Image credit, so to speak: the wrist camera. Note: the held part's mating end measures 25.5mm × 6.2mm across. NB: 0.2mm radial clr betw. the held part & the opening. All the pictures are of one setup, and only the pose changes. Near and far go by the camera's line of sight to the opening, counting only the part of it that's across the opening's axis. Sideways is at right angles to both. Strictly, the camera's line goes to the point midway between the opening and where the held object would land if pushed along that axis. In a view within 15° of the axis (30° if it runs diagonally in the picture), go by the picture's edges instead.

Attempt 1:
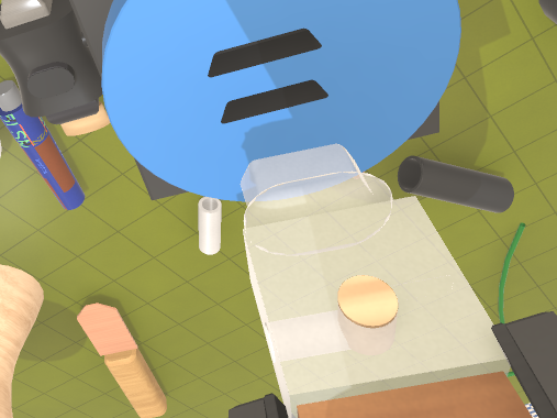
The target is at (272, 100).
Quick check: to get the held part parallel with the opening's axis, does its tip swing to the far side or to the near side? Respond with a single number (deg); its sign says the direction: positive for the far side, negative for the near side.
2
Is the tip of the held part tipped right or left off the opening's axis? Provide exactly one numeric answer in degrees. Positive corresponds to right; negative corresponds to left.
-1
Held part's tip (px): (295, 161)
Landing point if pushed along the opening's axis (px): (278, 117)

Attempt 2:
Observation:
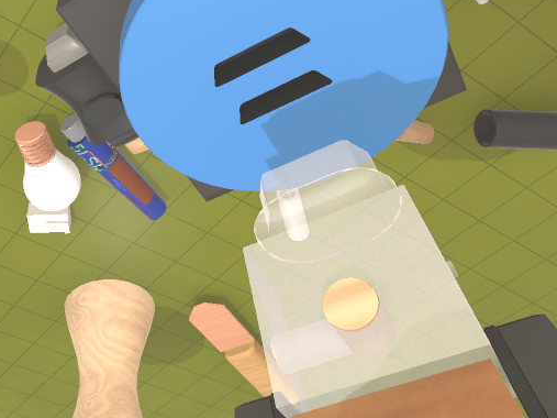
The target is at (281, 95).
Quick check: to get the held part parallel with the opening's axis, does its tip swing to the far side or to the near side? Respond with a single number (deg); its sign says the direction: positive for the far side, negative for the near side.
0
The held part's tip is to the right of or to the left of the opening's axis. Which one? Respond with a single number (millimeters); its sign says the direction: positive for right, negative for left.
0.0
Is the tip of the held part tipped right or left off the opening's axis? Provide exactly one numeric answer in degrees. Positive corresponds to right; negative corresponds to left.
0
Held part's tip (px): (307, 165)
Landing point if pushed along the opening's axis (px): (281, 96)
